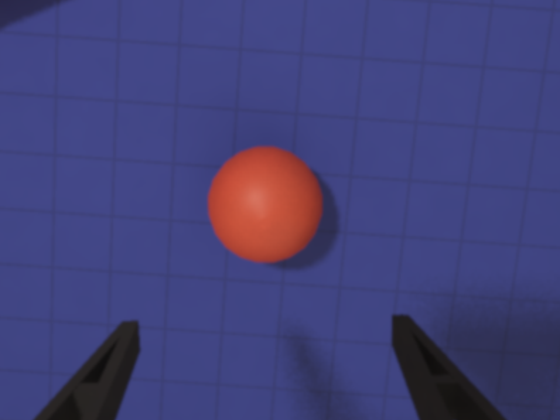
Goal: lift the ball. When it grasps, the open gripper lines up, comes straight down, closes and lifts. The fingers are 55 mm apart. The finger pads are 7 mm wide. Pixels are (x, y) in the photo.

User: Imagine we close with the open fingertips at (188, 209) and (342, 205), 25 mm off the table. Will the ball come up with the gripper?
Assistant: Yes.
